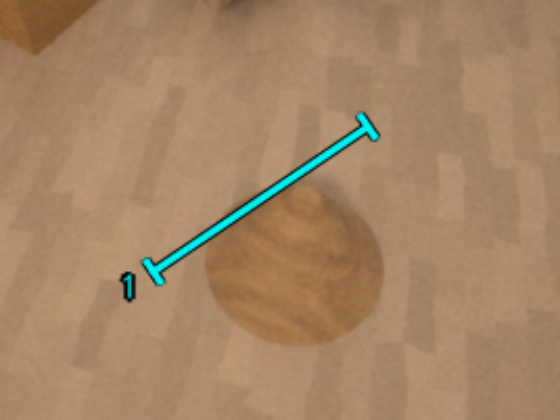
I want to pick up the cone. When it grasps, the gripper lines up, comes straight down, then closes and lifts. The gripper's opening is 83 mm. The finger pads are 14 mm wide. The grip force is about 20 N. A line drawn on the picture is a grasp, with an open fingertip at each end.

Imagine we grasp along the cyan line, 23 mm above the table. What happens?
It slips out of the fingers as they lift.
